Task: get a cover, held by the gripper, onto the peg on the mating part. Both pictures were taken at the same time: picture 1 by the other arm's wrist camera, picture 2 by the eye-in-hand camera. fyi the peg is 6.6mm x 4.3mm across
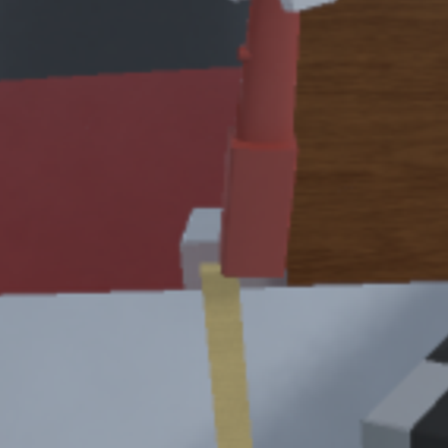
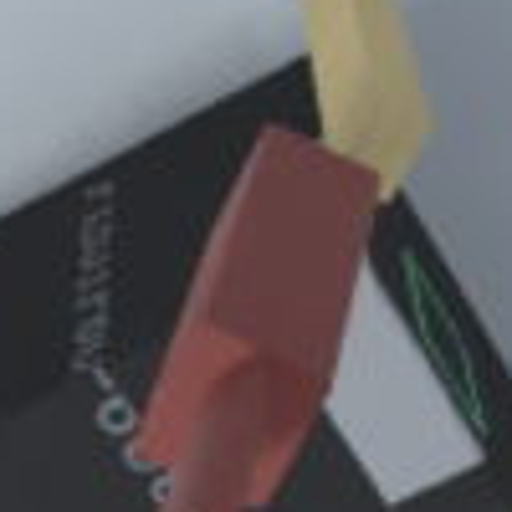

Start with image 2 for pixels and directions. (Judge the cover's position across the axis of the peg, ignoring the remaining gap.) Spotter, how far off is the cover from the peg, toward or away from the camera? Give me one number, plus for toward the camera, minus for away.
-2.1 mm
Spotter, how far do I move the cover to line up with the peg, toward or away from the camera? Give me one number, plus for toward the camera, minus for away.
+2.1 mm
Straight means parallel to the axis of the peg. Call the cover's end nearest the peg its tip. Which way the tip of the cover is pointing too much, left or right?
It points too much to the right.
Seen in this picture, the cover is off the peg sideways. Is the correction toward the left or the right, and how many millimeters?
Toward the right, 6.5 mm
